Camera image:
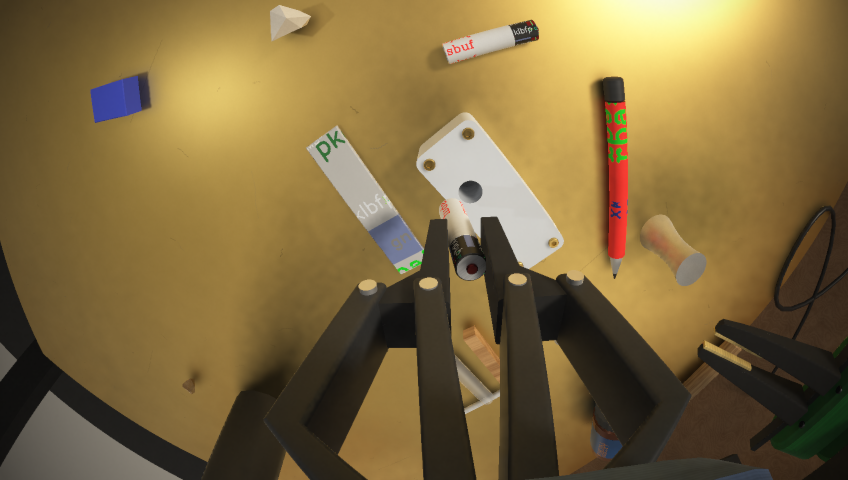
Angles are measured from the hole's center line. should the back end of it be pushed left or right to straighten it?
left
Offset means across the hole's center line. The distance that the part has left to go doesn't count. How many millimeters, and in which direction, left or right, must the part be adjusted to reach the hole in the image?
9.4 mm, right
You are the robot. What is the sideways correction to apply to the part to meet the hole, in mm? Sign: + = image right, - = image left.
+9.4 mm
